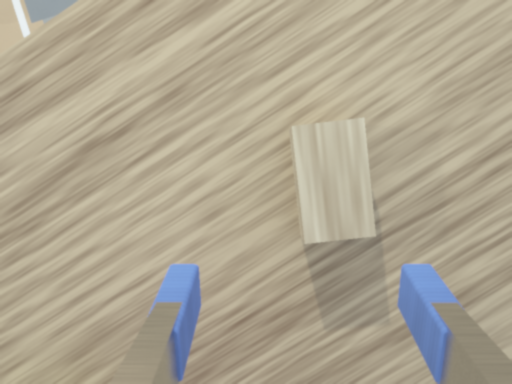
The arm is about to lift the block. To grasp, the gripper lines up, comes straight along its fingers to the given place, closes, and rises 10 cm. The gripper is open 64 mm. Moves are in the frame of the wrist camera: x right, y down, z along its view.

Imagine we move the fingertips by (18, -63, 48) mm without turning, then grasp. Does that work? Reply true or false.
true
